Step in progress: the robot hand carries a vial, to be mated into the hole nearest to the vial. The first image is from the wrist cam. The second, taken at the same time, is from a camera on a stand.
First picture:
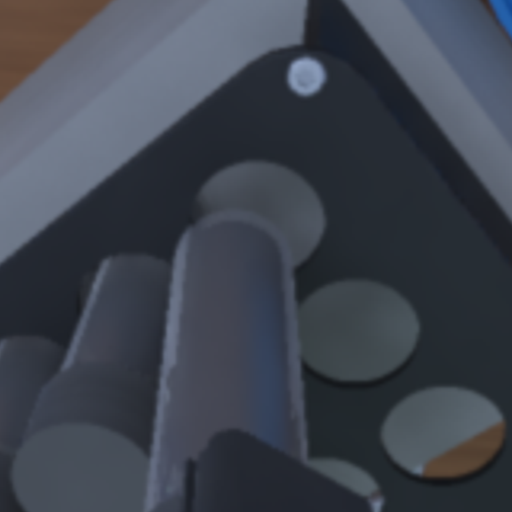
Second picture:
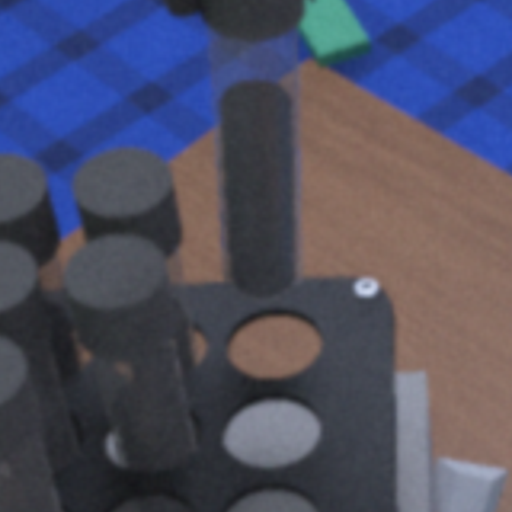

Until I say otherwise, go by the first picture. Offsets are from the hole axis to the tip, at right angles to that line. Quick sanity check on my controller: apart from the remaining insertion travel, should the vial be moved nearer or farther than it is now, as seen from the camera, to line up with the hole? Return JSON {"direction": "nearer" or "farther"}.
{"direction": "farther"}

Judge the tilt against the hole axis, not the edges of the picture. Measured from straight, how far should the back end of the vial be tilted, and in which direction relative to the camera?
3.2°, away from the camera

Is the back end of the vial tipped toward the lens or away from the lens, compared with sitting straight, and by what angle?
Toward the lens, 3.2°

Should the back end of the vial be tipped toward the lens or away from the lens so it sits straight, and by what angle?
Away from the lens, 3.2°

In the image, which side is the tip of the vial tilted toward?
Left

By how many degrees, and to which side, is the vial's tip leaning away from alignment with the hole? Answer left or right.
3.9 degrees, left

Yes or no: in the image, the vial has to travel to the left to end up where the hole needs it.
No
